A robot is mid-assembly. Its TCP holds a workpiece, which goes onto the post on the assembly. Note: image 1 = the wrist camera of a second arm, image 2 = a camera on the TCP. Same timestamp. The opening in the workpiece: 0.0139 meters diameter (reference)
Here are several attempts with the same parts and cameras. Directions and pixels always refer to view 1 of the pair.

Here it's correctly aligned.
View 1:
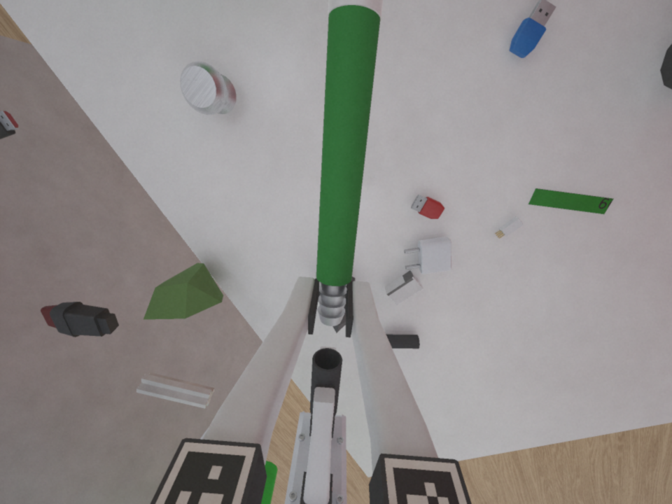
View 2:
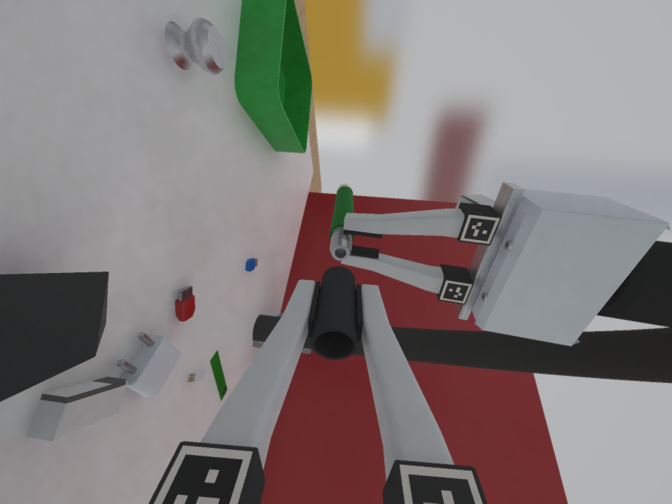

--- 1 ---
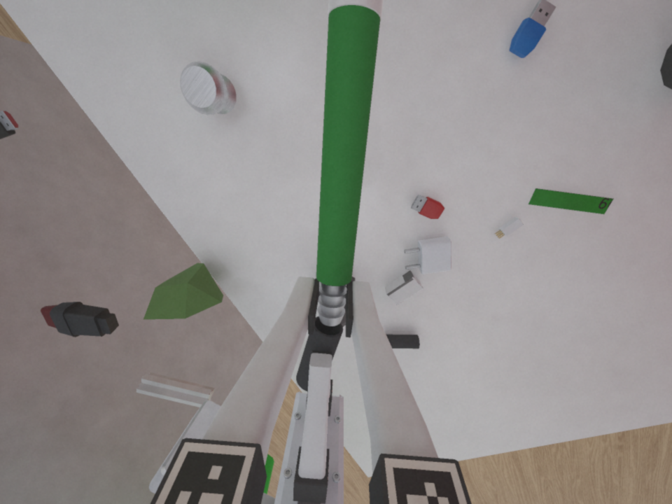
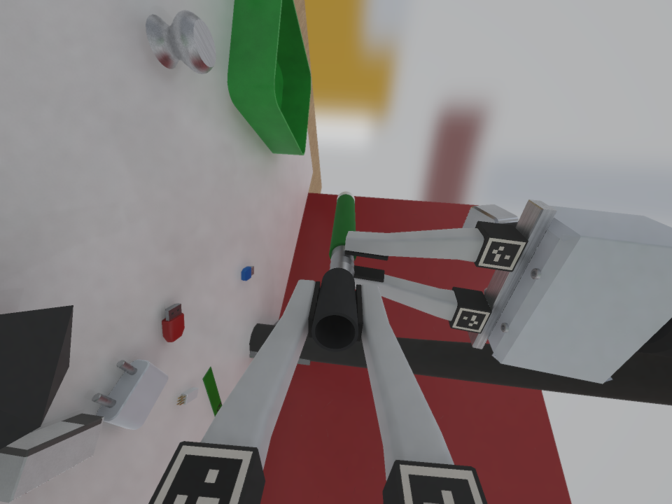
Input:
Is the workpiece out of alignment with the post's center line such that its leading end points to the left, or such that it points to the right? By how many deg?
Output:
Right, 12°

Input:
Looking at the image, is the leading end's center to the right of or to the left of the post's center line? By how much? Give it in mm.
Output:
Left, 1.0 mm

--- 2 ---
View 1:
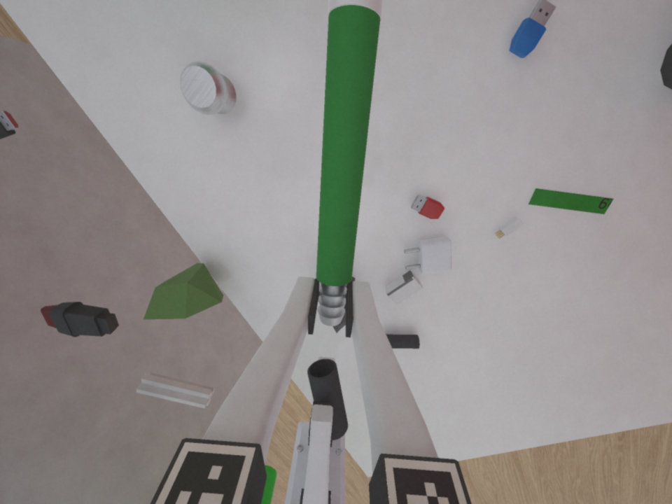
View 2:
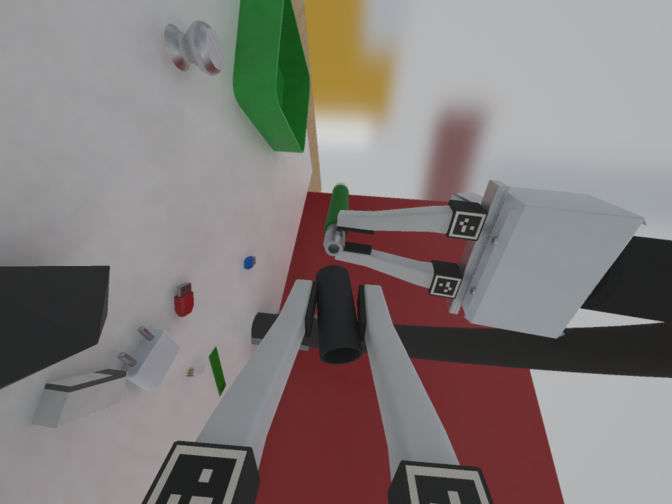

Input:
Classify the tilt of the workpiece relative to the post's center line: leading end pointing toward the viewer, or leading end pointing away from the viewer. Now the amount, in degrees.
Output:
Away, 10°

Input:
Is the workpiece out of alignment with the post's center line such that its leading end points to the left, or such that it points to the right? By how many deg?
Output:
Left, 14°

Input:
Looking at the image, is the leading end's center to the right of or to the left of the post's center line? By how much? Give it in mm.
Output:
Left, 2.6 mm

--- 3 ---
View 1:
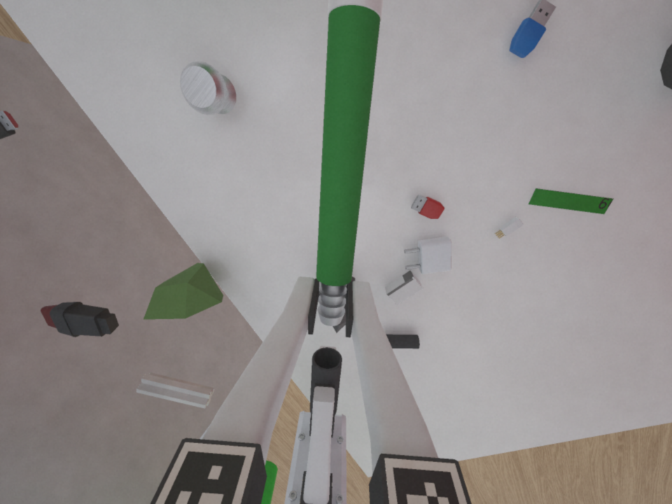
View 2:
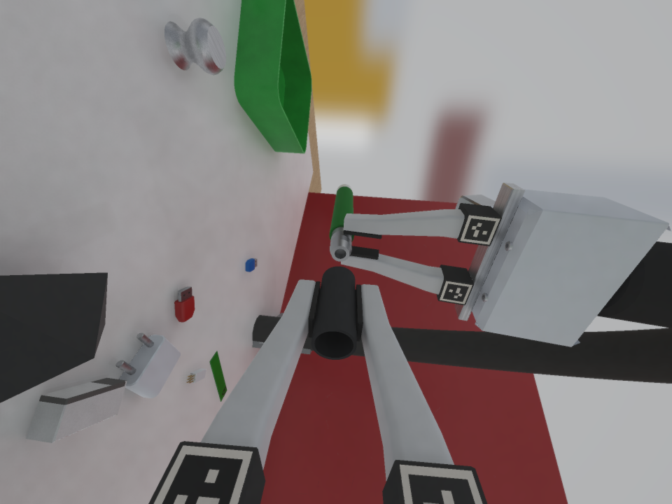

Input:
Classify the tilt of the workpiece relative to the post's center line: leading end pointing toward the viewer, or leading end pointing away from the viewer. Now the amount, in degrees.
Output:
0°

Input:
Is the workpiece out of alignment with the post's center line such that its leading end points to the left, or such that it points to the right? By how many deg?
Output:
0°

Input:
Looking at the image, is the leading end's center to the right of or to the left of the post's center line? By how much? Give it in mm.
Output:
Left, 0.2 mm

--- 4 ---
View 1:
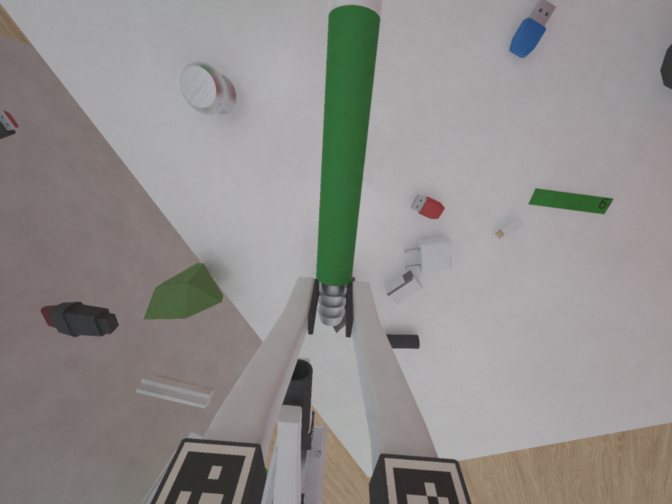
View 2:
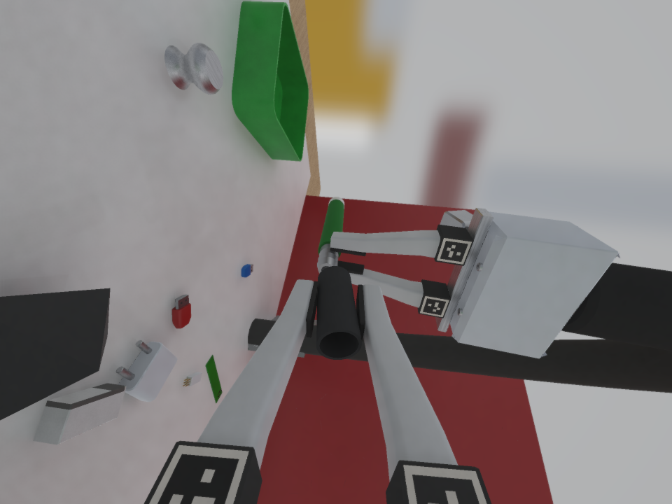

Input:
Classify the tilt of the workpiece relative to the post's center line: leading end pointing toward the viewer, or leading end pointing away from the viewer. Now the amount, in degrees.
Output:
Away, 6°

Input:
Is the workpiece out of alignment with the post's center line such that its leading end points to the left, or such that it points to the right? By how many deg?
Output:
0°

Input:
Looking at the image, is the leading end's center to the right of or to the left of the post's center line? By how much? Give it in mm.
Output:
Left, 15.6 mm

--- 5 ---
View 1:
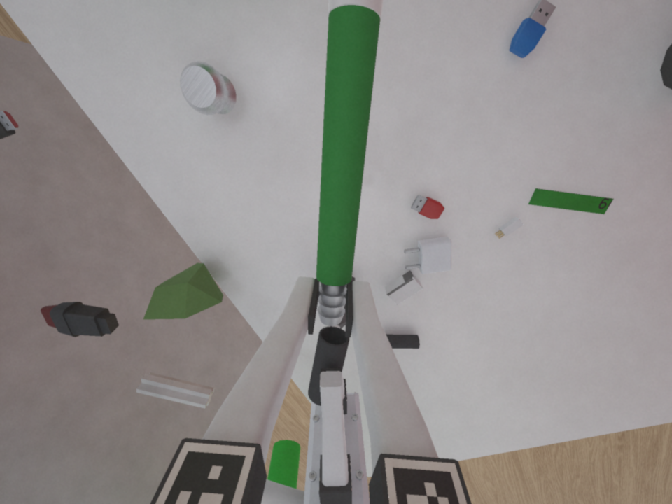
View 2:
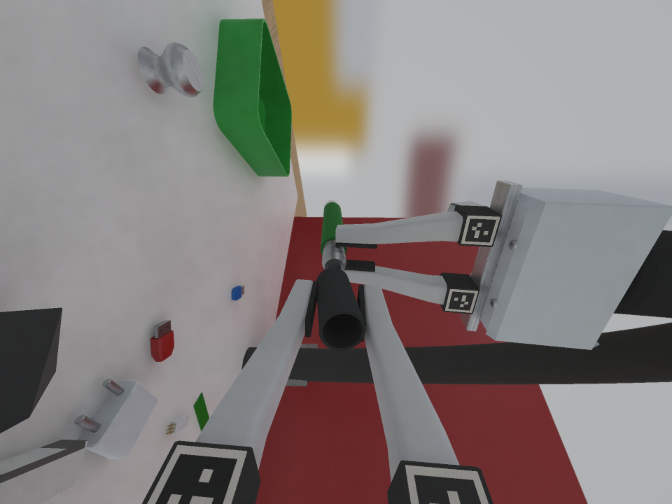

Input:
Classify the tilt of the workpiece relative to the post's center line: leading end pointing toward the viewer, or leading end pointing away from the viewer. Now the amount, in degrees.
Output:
Away, 5°

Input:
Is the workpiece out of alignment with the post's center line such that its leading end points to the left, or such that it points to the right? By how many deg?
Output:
Right, 6°

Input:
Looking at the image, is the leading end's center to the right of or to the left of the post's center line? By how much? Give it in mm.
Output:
Right, 2.6 mm
